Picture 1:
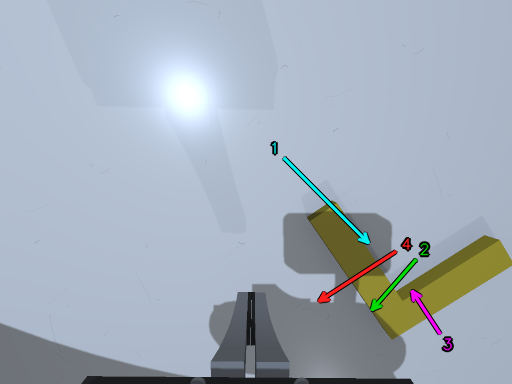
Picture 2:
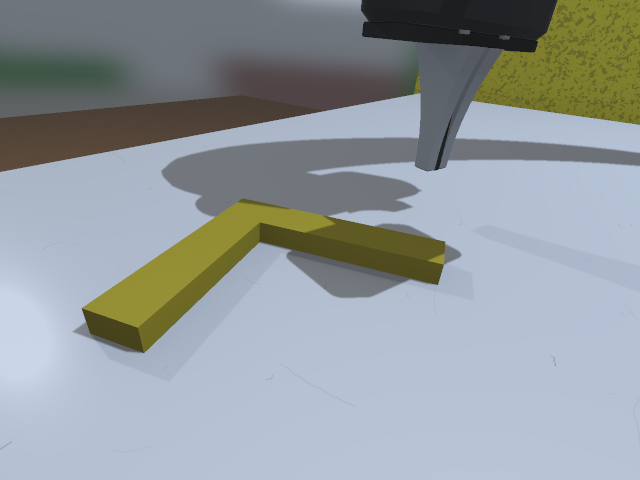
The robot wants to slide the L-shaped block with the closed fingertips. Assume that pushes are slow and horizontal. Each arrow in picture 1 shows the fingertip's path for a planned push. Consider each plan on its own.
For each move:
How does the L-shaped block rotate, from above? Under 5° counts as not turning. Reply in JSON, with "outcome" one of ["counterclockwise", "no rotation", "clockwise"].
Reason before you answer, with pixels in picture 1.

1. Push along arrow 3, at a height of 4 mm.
Center of mass: (399, 274)
Path: (439, 333) to (412, 291)
Looking along the push, its line passes 1 mm right of the center of mass.
That leaves almost no lever to turn it.
Answer: {"outcome": "no rotation"}

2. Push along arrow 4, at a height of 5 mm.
Center of mass: (399, 274)
Path: (395, 252) to (319, 300)
Looking along the push, its line passes 16 mm right of the center of mass.
Pushing on the right turns it counterclockwise.
Answer: {"outcome": "counterclockwise"}
